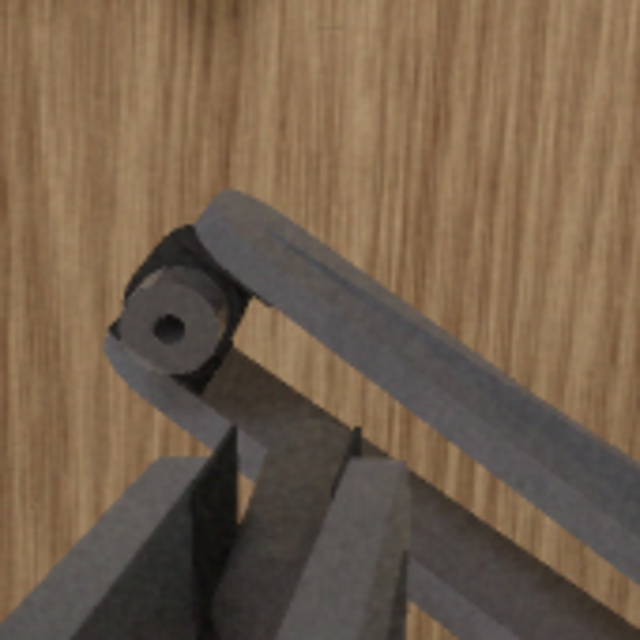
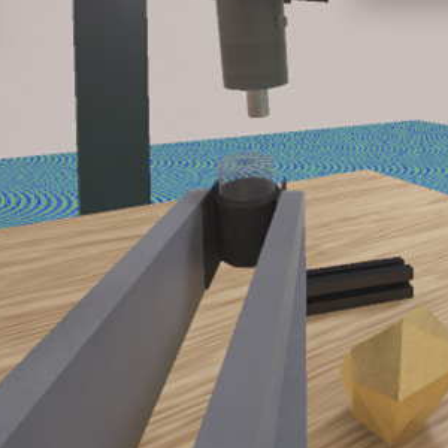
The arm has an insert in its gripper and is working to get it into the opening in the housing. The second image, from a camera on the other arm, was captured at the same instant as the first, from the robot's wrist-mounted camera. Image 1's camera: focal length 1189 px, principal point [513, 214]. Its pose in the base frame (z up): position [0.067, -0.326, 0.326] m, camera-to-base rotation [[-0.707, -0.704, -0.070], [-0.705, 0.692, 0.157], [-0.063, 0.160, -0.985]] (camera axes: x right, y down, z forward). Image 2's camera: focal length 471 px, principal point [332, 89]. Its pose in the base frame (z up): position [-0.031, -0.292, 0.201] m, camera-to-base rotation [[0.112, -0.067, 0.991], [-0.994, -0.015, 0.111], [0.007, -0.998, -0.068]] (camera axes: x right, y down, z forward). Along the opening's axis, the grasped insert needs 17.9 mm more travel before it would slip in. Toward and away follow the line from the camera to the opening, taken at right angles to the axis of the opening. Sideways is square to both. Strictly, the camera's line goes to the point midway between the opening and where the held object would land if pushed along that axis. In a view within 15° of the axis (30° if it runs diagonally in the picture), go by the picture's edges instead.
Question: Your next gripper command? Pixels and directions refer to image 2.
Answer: Move the insert 0.3 cm left and 2.3 cm away from the camera. Then push it straight in.
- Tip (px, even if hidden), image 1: [322, 441]
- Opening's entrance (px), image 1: [169, 329]
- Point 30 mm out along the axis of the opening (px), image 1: [106, 430]
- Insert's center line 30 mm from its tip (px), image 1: [282, 587]
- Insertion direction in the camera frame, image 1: [-0.05, -0.27, 0.96]
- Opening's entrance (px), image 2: [245, 161]
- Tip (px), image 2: [258, 115]
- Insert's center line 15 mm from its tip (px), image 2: [252, 34]
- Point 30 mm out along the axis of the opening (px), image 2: [239, 37]
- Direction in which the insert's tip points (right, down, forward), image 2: [0.04, 0.98, 0.22]
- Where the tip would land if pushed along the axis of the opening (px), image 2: [262, 203]
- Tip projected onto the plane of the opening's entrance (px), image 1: [336, 381]
